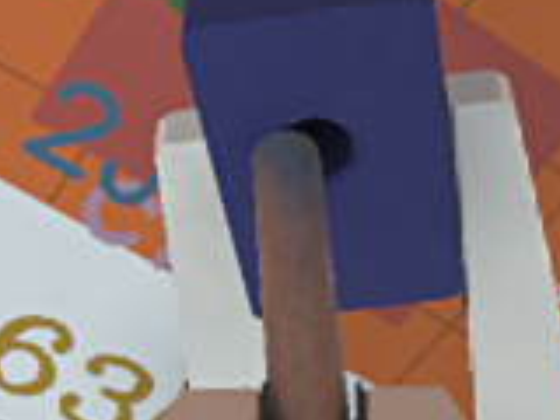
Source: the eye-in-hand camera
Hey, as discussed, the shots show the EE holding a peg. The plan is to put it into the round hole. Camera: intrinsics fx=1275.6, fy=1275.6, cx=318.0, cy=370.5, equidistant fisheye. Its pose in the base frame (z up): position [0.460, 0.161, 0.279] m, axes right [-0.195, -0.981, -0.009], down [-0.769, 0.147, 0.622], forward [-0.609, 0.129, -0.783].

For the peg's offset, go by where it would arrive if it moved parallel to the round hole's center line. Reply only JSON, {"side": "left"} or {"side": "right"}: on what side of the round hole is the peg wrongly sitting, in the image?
{"side": "left"}
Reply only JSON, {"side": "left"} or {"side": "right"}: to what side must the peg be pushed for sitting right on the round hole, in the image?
{"side": "right"}
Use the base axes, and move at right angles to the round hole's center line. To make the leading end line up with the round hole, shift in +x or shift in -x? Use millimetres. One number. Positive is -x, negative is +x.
+0.3
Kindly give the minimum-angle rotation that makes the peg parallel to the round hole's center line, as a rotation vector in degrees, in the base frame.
[-3, 1, -1]
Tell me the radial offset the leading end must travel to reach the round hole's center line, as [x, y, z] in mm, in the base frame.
[-0.3, -2.9, -0.1]
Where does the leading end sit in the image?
(285, 157)
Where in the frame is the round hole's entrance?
(315, 152)
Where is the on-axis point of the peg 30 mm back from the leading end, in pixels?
(307, 393)
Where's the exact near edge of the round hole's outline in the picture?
(315, 122)
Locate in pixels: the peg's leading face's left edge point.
(252, 159)
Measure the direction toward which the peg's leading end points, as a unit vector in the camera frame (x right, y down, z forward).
[-0.08, -0.75, 0.66]
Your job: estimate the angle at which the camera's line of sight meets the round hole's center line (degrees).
39°
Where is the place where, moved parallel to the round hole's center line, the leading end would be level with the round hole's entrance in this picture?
(285, 155)
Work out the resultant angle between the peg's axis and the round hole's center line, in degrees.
3°
